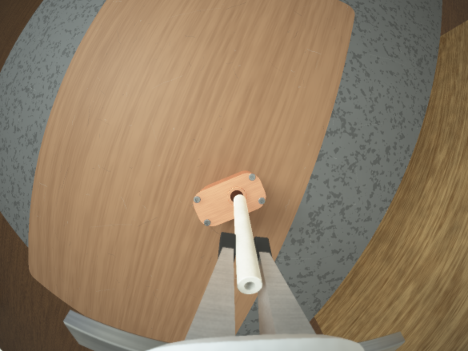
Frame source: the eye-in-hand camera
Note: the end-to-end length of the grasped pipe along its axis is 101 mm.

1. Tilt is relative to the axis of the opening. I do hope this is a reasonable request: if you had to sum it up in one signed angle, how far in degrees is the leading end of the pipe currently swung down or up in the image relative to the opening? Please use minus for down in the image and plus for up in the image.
+9.7°
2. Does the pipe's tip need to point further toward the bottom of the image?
Yes
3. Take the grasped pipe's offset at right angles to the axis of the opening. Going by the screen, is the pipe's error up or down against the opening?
The error is down on the screen.
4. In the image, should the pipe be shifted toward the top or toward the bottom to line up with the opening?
Toward the top
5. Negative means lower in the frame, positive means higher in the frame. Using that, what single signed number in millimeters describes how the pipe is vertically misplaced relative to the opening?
-1.5 mm
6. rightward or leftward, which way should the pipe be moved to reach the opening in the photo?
leftward
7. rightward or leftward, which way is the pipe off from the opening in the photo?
rightward
